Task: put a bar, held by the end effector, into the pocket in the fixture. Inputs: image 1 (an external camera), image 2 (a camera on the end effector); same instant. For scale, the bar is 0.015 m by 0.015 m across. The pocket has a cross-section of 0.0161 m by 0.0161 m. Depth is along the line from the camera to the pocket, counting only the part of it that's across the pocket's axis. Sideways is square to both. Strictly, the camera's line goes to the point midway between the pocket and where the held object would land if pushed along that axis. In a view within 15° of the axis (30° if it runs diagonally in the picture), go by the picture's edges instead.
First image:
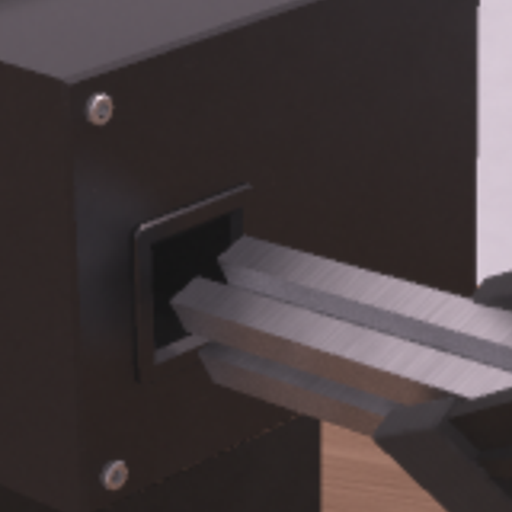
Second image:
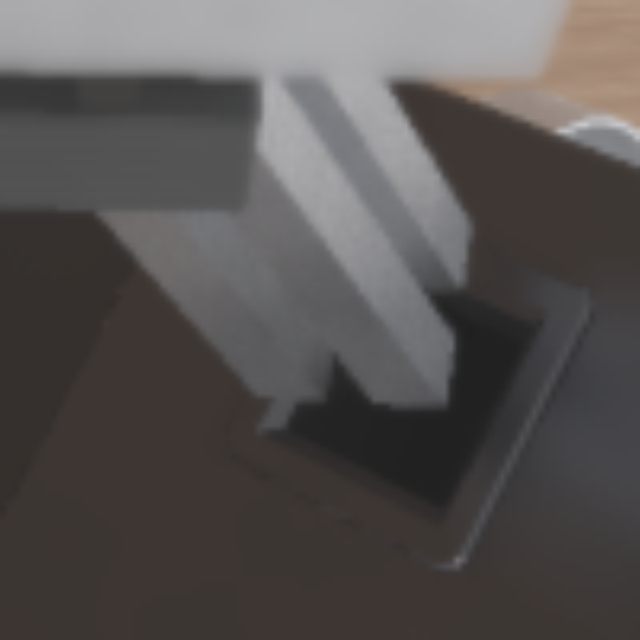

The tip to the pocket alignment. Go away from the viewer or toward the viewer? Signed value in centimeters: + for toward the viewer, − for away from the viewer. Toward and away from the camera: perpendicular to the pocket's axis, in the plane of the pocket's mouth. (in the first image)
-0.19

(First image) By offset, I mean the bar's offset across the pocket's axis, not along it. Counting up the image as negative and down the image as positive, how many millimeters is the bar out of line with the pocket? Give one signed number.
+1.8 mm

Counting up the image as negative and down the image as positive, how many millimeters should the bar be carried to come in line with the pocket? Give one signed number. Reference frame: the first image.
-1.8 mm

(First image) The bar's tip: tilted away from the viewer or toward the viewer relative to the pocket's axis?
away

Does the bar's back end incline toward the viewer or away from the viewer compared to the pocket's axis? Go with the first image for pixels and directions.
toward

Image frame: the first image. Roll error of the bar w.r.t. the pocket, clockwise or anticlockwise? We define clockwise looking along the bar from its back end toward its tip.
anticlockwise

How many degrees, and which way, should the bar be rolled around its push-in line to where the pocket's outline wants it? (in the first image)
23.3° clockwise.

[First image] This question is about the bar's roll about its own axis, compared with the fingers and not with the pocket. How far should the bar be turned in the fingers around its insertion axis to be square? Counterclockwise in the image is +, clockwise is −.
8.0°

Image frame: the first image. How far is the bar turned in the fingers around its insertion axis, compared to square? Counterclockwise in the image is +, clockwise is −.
-8.0°
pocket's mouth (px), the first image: (199, 285)
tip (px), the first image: (228, 308)
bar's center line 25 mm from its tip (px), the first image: (341, 344)
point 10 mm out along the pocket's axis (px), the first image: (249, 302)
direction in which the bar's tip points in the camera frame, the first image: [-0.62, -0.18, 0.77]
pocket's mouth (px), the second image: (400, 372)
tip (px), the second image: (364, 310)
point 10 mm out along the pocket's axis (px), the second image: (344, 336)
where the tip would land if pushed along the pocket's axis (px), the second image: (409, 341)
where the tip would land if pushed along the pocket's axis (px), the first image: (186, 293)

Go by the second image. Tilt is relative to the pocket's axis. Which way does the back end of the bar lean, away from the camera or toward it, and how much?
Toward the camera, 5.5 degrees.

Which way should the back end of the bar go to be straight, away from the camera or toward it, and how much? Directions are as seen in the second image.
Away from the camera, 5.5 degrees.

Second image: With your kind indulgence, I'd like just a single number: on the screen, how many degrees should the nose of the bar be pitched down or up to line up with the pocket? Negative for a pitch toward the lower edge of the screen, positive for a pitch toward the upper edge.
+9.1°

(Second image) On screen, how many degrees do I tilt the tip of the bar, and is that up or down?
9.1°, up
